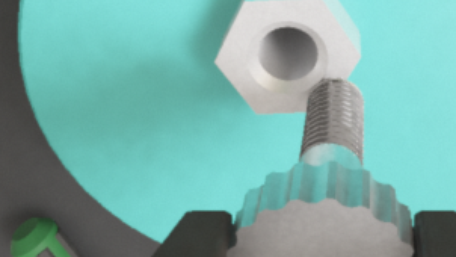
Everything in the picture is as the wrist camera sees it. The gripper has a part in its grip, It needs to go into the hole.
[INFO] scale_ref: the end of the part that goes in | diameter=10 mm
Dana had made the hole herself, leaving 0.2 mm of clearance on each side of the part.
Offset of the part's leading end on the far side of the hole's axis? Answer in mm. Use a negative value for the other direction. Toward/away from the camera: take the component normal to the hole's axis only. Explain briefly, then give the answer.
Tip at [335, 101], hole at [287, 58]
Gap along the axis ≈ 0.3 mm
Pushed straight in, it lands at [335, 100]
Its miss has a component of 38.5 px to the far side
Scale that way ≈ 5.15 px/mm
Offset = 38.5 / 5.15 = 7.5 mm
So: 7.5

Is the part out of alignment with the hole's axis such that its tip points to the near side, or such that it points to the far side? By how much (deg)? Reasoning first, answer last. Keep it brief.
If it were straight, the part would be seen about 29° from end-on
It's seen about 29° from end-on
Its rear end leans 29 - 29 = 0°
So: 0°
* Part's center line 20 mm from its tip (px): [330, 166]
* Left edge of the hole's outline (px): [256, 56]
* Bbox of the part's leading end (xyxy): [308, 76, 363, 124]
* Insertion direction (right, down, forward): [0.02, -0.69, 0.73]
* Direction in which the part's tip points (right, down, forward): [0.06, -0.69, 0.73]
